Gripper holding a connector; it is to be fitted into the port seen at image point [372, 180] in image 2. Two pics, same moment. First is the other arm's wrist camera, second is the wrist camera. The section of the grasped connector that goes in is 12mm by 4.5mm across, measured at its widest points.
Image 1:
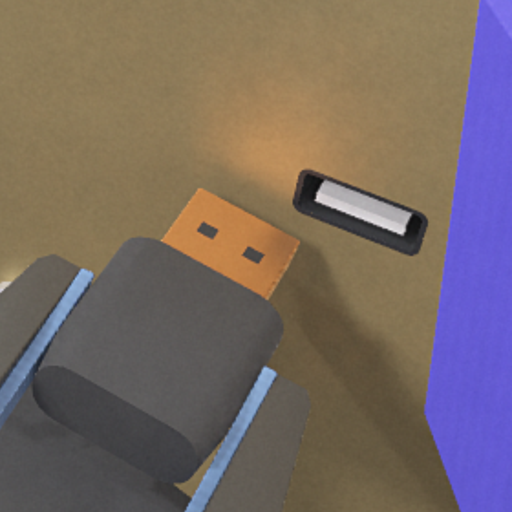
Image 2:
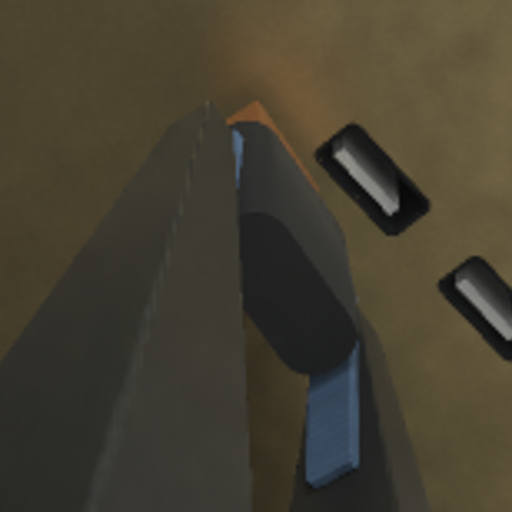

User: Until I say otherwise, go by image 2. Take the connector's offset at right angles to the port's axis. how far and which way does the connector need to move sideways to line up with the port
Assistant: 11.3 mm right

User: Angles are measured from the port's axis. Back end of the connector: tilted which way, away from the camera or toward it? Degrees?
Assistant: Toward the camera, 4°

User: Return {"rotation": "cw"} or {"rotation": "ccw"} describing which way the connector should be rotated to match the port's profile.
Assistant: {"rotation": "ccw"}

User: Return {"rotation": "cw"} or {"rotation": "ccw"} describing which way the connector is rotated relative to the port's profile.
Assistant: {"rotation": "cw"}

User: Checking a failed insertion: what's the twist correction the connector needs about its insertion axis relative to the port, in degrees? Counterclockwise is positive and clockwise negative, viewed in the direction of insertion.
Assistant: 8°

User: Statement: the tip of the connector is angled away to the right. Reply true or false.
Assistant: false

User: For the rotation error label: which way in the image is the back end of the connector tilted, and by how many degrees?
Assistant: Right, 4°

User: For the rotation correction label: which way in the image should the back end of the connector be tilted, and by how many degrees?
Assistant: Left, 4°

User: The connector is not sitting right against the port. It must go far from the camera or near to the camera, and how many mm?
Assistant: Far from the camera, by 4.4 mm.

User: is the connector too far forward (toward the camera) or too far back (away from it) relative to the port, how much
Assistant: too far forward, 4.4 mm

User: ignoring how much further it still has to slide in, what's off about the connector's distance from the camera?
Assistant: it's too close
